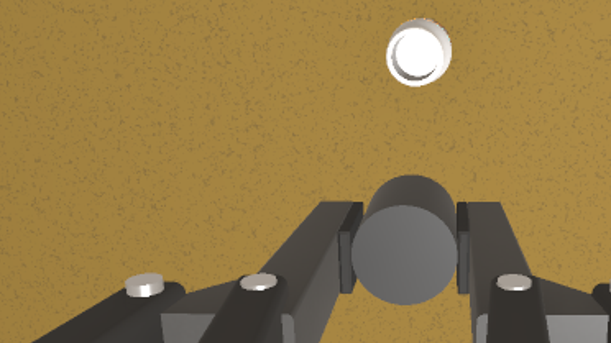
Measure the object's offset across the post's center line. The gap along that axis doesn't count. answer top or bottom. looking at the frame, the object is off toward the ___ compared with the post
bottom
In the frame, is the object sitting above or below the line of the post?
Below
